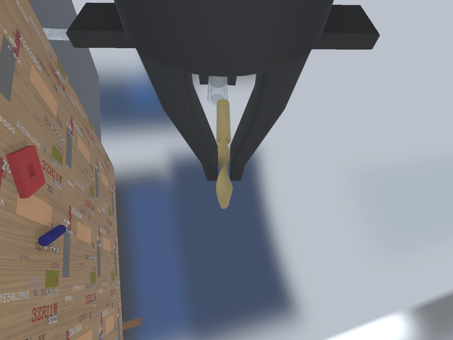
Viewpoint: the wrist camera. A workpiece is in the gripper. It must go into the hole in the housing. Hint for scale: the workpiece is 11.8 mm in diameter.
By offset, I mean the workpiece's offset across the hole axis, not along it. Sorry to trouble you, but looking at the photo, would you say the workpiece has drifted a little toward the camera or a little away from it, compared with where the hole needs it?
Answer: toward
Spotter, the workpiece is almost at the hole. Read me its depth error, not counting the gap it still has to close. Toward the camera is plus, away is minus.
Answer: +2.7 mm
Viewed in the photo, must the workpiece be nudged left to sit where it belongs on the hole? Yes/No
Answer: Yes
